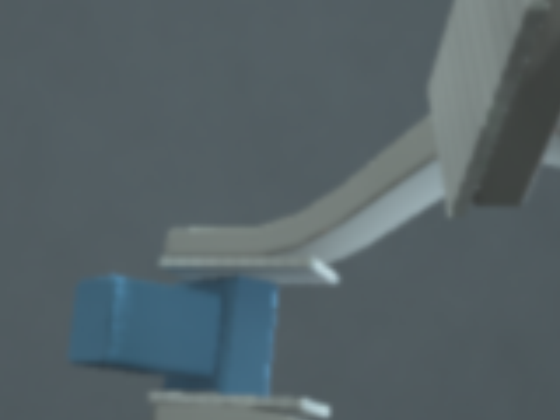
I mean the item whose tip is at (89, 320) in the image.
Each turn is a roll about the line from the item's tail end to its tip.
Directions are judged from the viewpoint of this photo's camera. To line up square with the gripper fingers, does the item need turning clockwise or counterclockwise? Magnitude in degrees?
3° counterclockwise
